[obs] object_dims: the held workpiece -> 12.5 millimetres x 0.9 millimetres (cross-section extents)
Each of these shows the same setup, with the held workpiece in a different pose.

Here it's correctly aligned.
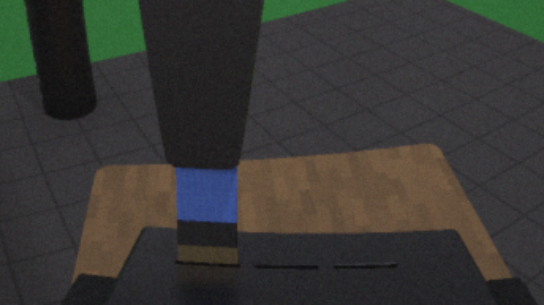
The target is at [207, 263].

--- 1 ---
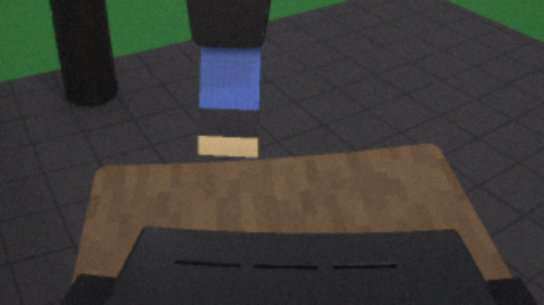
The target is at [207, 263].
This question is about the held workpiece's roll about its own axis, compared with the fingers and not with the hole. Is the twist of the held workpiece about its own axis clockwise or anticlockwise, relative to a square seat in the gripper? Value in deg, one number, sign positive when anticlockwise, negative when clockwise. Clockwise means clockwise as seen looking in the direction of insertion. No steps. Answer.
-3

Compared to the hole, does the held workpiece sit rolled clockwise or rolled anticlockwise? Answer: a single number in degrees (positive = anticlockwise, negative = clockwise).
-4

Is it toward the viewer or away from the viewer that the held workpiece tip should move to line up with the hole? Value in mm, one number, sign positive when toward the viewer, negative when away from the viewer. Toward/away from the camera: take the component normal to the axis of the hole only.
3.3

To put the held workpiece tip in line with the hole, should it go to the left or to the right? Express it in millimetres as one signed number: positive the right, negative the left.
-4.5

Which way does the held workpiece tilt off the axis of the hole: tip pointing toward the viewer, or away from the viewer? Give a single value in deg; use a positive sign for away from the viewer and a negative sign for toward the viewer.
-10
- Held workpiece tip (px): [228, 155]

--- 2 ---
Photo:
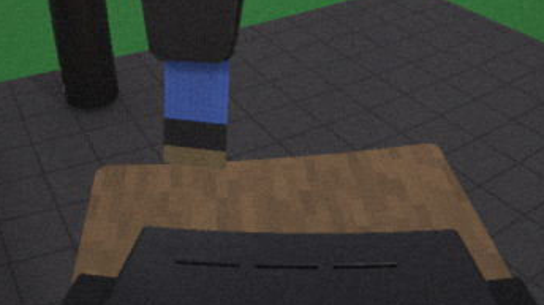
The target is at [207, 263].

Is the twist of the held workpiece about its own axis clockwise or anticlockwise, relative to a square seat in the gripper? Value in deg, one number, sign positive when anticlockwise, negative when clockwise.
0

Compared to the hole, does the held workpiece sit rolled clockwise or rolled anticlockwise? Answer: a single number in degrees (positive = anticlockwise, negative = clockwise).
-3

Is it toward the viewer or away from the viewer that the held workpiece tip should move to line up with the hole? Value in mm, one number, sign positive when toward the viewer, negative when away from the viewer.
-1.5

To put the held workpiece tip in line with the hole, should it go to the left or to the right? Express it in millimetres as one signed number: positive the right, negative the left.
2.4

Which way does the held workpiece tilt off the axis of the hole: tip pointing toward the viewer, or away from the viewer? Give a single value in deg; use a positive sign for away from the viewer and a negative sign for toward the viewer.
8
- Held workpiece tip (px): [194, 165]

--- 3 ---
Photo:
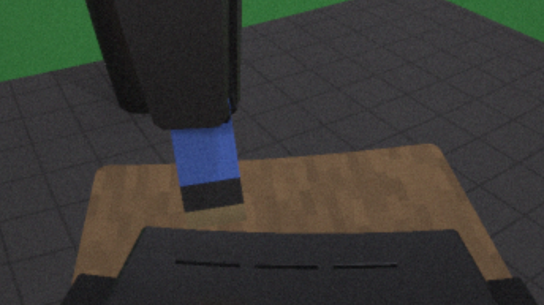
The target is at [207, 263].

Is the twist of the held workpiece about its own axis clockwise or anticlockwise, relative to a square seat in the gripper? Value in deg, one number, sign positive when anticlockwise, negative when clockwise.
19

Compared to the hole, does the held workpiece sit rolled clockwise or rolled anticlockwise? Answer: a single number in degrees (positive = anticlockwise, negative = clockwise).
12

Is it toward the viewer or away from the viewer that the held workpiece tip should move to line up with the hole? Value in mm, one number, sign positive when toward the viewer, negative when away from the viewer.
-0.2

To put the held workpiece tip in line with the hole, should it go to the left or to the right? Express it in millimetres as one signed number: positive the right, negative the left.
-2.1
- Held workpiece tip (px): [216, 224]

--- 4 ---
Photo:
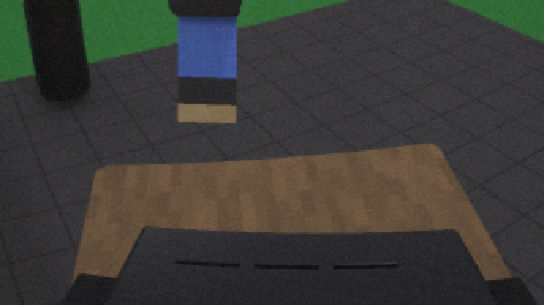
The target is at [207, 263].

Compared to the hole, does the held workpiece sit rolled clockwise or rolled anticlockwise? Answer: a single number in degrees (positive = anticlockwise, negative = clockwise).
1

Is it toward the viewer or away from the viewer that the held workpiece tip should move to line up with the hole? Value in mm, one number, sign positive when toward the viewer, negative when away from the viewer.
9.7

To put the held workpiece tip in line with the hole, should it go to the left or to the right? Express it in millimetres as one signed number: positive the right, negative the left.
-0.2

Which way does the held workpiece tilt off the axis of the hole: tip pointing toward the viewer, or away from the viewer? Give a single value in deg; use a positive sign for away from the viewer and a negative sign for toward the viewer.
0
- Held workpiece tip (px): [207, 121]

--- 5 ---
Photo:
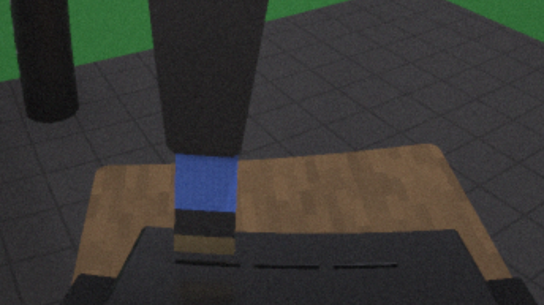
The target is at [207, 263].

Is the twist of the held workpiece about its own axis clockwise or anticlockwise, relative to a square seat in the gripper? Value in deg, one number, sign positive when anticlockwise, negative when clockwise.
1

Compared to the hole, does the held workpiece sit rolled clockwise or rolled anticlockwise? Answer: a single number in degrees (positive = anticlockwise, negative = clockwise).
3

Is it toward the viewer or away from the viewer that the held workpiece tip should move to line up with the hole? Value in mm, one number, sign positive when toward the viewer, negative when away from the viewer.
-2.0

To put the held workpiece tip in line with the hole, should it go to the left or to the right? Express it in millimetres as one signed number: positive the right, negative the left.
0.7

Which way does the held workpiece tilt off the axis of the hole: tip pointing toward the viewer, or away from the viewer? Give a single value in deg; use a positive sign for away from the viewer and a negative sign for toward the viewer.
-1
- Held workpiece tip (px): [204, 252]
